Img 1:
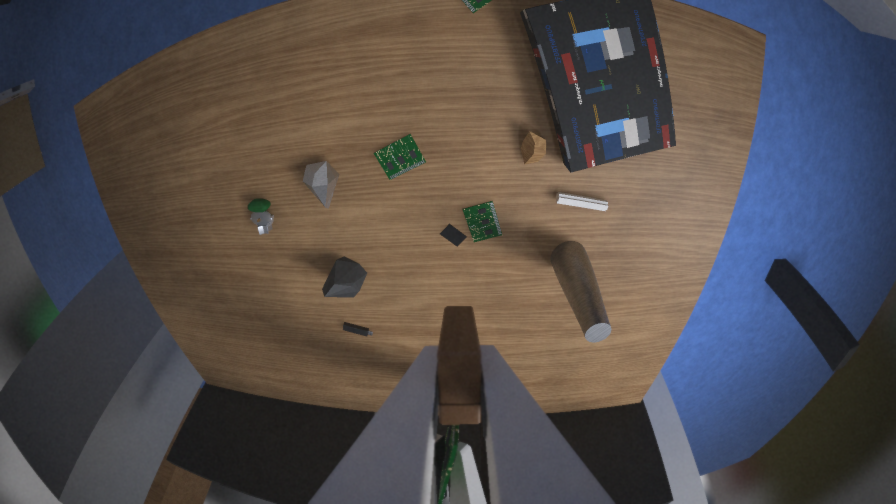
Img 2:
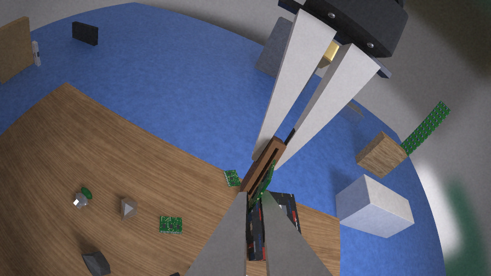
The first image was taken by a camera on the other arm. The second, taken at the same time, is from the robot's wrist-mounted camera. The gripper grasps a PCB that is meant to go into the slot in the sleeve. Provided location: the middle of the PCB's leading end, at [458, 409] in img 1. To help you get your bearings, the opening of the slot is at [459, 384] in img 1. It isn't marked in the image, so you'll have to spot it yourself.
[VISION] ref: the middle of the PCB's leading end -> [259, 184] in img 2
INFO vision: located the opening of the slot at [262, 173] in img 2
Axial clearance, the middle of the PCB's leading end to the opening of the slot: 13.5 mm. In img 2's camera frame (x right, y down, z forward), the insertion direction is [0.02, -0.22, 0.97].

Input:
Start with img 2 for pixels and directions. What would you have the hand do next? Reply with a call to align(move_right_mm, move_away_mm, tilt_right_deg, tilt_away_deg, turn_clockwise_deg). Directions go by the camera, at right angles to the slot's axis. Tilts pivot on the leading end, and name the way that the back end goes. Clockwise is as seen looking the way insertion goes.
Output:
align(3.1, -3.0, 12, 3, 2)
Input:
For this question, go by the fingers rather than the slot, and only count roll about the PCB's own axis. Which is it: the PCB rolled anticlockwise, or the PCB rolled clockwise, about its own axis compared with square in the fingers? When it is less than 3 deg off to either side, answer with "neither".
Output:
Clockwise
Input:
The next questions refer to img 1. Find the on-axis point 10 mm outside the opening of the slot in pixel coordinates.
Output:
[459, 407]
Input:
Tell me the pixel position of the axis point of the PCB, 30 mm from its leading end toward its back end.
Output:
[445, 460]
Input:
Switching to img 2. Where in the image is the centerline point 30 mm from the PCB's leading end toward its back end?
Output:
[251, 206]
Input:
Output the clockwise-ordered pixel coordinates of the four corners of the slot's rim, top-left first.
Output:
[275, 147], [278, 149], [249, 195], [247, 194]
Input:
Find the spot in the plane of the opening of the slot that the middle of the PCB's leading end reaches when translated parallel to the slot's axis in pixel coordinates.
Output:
[258, 176]
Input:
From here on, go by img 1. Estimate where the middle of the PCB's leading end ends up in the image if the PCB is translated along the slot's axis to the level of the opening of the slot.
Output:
[457, 379]
